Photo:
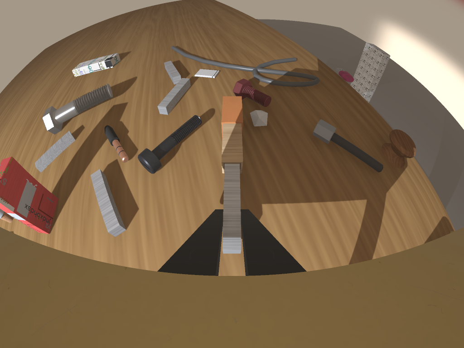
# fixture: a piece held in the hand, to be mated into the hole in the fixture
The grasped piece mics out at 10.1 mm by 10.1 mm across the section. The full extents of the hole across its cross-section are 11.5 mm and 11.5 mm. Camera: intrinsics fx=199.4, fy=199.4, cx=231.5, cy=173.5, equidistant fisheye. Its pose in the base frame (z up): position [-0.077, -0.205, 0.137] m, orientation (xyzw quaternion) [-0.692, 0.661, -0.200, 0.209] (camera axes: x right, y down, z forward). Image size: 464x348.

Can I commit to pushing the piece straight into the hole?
Yes. It's lined up and straight, so push it straight in.

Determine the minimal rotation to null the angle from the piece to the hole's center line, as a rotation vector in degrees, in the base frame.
[0, 0, 0]

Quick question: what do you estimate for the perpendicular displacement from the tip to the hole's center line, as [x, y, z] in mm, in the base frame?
[0.0, -0.1, 0.1]

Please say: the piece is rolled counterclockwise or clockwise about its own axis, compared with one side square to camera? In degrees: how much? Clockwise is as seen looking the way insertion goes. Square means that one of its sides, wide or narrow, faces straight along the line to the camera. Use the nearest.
Hard to tell from this view: probably between 21 degrees clockwise and 7 degrees counterclockwise. I'd look again from closer, or from another side.

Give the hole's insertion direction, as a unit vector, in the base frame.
[1.00, 0.04, 0.00]

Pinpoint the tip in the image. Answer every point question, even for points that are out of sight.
(232, 168)

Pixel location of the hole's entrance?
(232, 167)

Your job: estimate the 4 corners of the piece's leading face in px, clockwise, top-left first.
(224, 163), (239, 163), (239, 172), (225, 172)

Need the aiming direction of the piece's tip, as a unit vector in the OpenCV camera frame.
[0.00, -0.83, 0.55]

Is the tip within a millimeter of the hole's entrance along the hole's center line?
yes

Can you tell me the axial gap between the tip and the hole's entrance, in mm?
0 mm

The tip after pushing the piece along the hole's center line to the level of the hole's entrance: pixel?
(232, 167)
